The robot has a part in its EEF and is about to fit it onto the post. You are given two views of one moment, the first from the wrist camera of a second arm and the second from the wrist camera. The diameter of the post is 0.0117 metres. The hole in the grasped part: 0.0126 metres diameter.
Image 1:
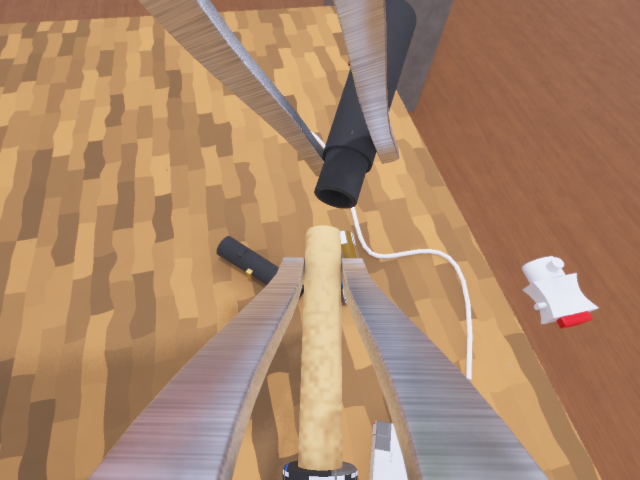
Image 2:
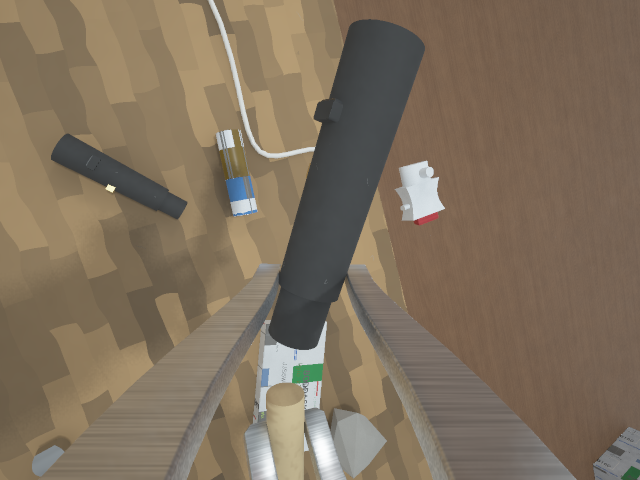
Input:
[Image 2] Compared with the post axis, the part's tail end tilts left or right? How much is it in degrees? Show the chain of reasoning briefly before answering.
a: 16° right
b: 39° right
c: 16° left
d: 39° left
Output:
Leading end at x=293, y=336
50 mm back along its center line: x=341, y=182
If it were straight, that would be at x=292, y=174
The difference has a component of 49.3 px right
At about 3.46 px/mm, that's 49.3 / 3.46 = 14.2 mm
Its tail end leans asin(14.2 / 50) = 16° that way, so its leading end points left
Answer: a
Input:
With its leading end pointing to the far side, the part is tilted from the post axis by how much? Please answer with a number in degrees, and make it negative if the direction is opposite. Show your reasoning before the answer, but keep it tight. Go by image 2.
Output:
If it were straight, the part would be seen about 63° from end-on
It's seen about 65° from end-on
Its tail end leans 65 - 63 = 2° to the far side, so its leading end points to the near side
Answer: -2
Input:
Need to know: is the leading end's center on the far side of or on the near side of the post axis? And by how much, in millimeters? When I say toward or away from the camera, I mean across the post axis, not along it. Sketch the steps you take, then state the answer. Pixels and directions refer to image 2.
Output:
Image 2: leading end at x=293, y=336, post at x=285, y=393
Image 1: leading end at x=335, y=198, post at x=323, y=232
Let g be the gap along the axis, d the offset away from image 2's camera, and s the offset to the right in image 2
s ≈ 2.5 mm
In image 2 it looks 16.3 mm out along the axis: 0.82 g + 0.57 d - 0.01 s = 16.3
In image 1 it looks 12.6 mm out along the axis: 0.91 g - 0.39 d + 0.12 s = 12.6
Solving: g = 16.0 mm, d = 5.7 mm
Answer: Far side, 5.7 mm
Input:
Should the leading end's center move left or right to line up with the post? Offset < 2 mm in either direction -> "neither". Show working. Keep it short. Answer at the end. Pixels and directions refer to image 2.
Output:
Leading end at x=293, y=336, post at x=285, y=393
Gap along the axis ≈ 15.9 mm
Pushed straight on, it lands at x=293, y=382
Its miss has a component of 8.0 px right
Scale that way ≈ 3.19 px/mm
Offset = 8.0 / 3.19 = 2.5 mm
Answer: Left
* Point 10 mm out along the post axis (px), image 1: x=323, y=206
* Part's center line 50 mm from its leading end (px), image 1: x=369, y=91
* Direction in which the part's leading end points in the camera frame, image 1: [-0.29, 0.91, -0.30]
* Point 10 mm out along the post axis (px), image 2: x=285, y=364
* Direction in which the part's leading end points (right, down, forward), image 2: [-0.30, 0.94, 0.16]
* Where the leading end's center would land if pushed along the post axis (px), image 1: x=335, y=238
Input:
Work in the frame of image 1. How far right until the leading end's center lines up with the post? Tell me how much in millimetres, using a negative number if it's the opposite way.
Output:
-4.1
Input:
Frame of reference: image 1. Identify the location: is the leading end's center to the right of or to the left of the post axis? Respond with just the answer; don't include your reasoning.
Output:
Right
